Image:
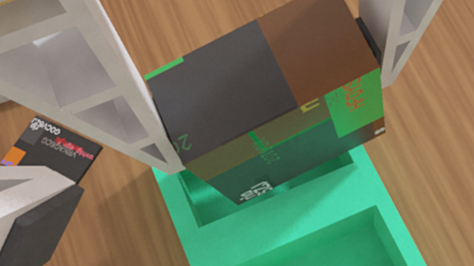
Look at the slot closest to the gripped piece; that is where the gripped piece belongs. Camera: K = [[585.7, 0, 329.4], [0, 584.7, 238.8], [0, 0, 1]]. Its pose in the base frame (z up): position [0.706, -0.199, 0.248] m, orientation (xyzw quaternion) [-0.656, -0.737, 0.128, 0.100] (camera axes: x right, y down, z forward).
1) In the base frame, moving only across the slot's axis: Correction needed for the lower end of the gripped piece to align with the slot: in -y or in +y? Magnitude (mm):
11.4 mm -y
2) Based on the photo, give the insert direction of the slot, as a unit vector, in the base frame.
[0.00, 0.00, -1.00]
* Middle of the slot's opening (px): (261, 159)
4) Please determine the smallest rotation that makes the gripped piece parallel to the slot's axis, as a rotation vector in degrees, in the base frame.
[-5, -11, 0]
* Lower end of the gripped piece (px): (294, 134)
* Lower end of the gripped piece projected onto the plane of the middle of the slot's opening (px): (296, 143)
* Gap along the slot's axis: 6.5 mm
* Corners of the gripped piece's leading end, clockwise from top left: (207, 136), (350, 65), (385, 132), (238, 205)
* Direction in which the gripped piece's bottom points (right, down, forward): [0.12, 0.14, 0.98]
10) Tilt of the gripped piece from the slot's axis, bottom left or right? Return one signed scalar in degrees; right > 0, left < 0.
8.0
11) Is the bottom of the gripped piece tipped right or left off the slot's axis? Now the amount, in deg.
8.0° right
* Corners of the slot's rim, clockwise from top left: (169, 156), (319, 95), (354, 162), (198, 228)
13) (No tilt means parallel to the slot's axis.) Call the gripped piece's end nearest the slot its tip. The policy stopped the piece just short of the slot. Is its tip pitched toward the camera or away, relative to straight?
Its tip is pitched away from the camera.
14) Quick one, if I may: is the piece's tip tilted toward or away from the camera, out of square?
Away
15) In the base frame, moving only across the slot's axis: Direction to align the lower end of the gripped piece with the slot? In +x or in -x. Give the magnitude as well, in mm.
7.4 mm +x
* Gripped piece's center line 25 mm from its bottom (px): (279, 108)
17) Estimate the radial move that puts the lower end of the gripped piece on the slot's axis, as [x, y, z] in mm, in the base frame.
[7.4, -11.4, 0.0]
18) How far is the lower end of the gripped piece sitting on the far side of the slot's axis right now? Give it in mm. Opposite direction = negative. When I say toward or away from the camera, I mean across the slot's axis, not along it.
3.2
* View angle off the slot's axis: 27.6°
